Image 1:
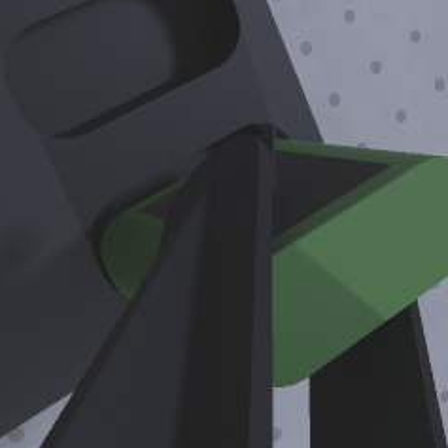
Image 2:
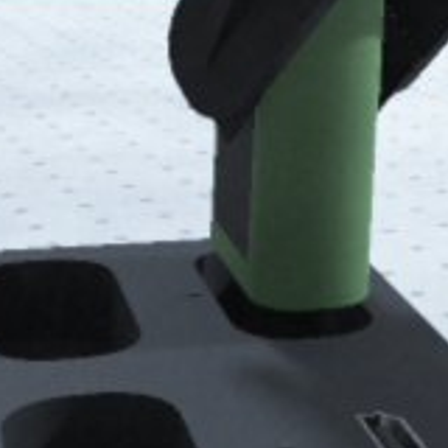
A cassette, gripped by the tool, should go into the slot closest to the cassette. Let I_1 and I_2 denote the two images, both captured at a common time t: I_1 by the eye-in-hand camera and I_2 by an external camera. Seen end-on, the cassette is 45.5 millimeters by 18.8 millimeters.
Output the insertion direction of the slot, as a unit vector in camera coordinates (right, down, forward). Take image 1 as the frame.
[-0.51, -0.09, 0.86]

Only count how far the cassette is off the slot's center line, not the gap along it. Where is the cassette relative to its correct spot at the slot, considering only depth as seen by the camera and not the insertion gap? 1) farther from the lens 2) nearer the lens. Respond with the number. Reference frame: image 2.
2

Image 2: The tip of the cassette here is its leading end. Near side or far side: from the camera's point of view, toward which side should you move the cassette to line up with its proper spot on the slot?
Far side

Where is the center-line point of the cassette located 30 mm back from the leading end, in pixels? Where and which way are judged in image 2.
[293, 89]

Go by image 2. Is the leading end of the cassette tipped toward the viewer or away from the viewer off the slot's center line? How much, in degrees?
0 degrees

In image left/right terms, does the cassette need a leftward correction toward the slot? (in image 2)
Yes

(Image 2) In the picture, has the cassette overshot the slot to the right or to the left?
It has overshot to the right.

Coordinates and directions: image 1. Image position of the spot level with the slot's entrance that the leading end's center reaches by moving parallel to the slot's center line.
[197, 213]

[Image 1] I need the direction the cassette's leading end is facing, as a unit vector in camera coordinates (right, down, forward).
[-0.51, -0.09, 0.86]

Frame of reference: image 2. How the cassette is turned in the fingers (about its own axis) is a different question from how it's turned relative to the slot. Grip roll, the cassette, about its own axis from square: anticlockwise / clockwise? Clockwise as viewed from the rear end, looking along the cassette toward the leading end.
clockwise

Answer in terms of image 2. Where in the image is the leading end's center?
[285, 266]

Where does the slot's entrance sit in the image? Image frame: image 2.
[279, 289]

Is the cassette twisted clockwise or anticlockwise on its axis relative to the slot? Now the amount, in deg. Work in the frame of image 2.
0 degrees

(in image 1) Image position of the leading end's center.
[206, 216]

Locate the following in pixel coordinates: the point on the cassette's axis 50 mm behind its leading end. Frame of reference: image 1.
[336, 257]

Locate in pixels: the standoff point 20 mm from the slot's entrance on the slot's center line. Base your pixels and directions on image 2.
[284, 172]

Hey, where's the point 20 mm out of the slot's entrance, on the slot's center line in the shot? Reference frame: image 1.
[246, 220]

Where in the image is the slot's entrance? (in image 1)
[204, 208]

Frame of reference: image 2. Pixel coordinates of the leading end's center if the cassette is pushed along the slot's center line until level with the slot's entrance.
[283, 292]
